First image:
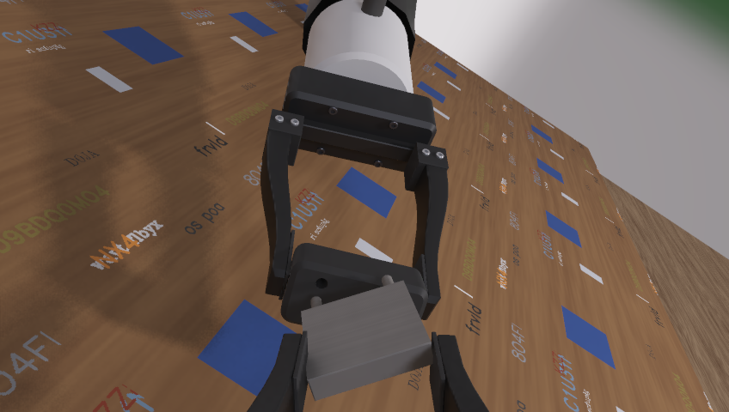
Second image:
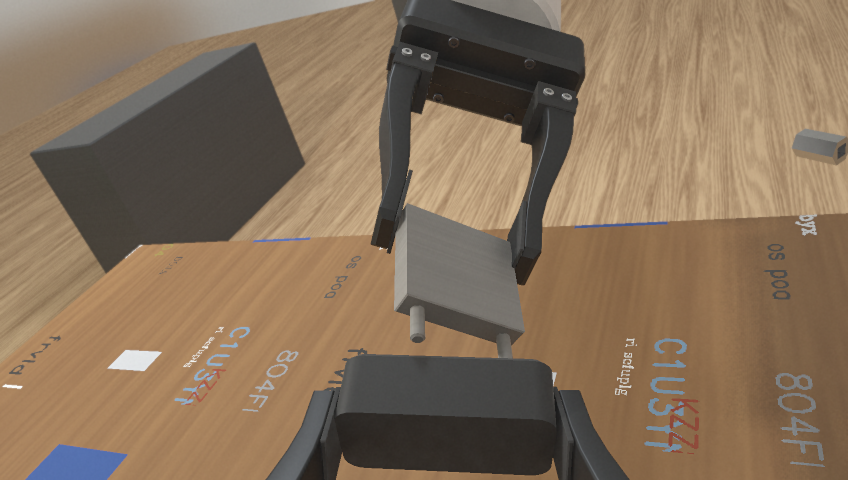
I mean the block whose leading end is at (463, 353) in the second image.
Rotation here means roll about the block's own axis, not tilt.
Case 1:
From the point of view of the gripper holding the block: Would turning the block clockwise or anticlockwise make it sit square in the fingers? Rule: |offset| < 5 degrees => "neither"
clockwise
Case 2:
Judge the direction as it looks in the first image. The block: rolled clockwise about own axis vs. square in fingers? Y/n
no
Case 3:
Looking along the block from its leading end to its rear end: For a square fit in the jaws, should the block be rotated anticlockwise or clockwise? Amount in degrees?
anticlockwise, 14 degrees
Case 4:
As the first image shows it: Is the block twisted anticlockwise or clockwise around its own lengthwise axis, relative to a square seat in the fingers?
anticlockwise
